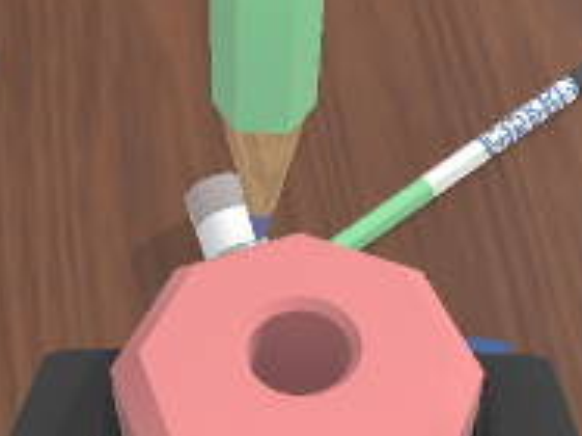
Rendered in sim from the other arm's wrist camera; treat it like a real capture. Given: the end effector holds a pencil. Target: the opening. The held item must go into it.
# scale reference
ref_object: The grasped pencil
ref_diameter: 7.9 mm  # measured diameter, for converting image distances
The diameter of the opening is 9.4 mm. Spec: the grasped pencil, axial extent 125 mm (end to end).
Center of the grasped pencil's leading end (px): (259, 237)
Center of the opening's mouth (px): (299, 345)
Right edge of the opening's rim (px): (351, 344)
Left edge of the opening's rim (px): (246, 345)
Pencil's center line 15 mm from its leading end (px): (263, 105)
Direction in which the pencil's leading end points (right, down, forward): [-0.06, 0.73, 0.68]
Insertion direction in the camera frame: [-0.03, 0.74, 0.67]
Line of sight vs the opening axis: 38 degrees
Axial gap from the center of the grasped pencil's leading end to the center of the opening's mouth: 11 mm
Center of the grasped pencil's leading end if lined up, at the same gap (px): (300, 258)
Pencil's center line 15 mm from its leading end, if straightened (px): (257, 103)
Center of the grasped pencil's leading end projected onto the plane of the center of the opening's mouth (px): (260, 323)
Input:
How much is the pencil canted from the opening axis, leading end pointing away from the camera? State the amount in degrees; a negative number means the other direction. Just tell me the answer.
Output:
1
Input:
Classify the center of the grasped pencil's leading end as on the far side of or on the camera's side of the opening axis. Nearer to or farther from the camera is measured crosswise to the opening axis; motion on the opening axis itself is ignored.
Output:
Far side
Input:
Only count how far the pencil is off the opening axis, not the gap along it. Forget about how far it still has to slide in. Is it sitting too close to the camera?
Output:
No
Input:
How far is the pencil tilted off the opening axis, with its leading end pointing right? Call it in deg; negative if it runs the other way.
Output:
-2
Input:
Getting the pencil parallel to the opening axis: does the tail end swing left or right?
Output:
Left
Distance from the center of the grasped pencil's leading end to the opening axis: 4 mm
